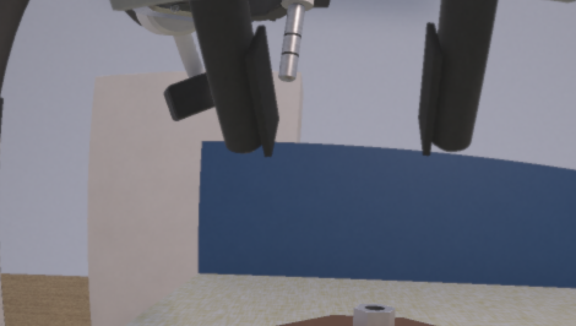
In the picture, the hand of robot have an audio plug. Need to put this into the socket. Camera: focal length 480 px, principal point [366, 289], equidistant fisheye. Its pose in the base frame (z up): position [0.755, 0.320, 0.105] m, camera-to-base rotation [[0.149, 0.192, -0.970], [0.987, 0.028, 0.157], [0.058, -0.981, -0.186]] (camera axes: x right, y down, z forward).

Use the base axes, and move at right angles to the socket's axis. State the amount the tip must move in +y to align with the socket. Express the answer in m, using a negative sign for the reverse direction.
0.034
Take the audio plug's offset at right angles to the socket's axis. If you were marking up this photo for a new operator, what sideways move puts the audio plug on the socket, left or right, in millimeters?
Right, 35 mm
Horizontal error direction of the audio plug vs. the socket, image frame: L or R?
L
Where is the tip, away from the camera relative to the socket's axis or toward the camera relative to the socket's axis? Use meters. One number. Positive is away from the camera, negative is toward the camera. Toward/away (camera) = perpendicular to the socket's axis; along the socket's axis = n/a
0.012
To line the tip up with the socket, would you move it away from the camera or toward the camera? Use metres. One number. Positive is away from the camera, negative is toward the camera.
-0.012
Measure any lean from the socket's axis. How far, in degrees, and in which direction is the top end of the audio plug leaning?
2.4° to the right
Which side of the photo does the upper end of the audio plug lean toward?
The right.
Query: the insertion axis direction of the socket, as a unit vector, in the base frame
[0.00, 0.00, -1.00]
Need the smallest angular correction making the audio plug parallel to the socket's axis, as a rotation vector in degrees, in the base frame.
[3, 2, 0]
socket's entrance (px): [374, 308]
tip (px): [286, 80]
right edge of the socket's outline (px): [385, 308]
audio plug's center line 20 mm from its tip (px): [293, 29]
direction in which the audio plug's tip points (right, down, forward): [-0.10, 0.98, 0.15]
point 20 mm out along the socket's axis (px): [378, 249]
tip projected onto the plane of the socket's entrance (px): [276, 296]
